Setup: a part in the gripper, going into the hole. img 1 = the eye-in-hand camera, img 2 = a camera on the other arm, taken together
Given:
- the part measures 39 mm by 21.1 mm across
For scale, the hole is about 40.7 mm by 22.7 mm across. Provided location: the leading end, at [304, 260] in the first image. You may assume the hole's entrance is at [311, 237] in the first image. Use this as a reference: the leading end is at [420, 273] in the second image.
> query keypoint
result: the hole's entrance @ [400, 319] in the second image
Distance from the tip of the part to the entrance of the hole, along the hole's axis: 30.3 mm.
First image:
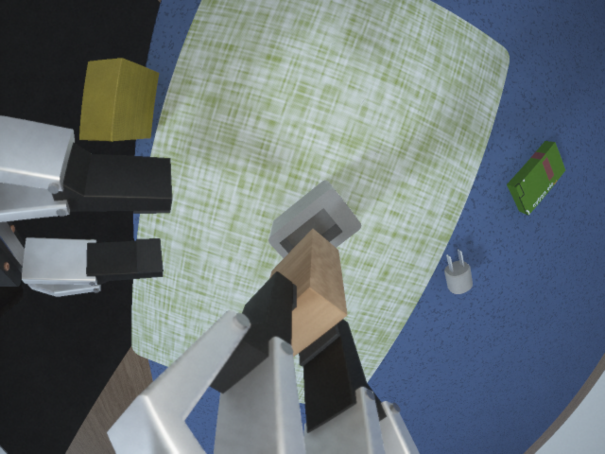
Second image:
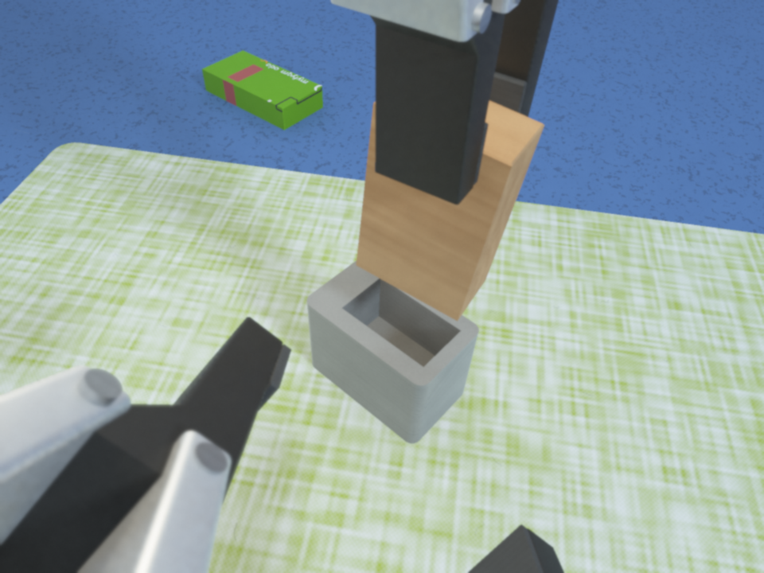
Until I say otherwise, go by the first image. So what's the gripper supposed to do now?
Swing the part's rear end 5° right and 3° toward the camera, pivoting on its leading end. Roll it 10° clockwise, as seen from its rear end. Move the part 6.1 mm right and 3.3 mm toward the camera. Then guide it straight in.
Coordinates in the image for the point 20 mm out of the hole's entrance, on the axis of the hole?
[312, 248]
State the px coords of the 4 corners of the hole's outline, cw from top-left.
[279, 243], [323, 207], [343, 231], [299, 265]
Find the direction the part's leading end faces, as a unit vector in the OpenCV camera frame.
[0.06, -0.35, 0.93]
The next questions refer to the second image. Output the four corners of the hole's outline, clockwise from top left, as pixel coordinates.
[341, 308], [380, 277], [461, 330], [423, 367]
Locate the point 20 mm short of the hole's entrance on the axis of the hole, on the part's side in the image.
[404, 283]
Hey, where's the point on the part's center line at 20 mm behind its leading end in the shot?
[430, 232]
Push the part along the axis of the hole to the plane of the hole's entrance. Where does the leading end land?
[413, 329]
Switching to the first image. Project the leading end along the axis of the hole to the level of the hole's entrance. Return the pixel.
[303, 242]
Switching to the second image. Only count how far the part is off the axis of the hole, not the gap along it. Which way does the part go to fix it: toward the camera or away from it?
Away from the camera, 4.4 mm.
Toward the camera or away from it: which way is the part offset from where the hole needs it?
Toward
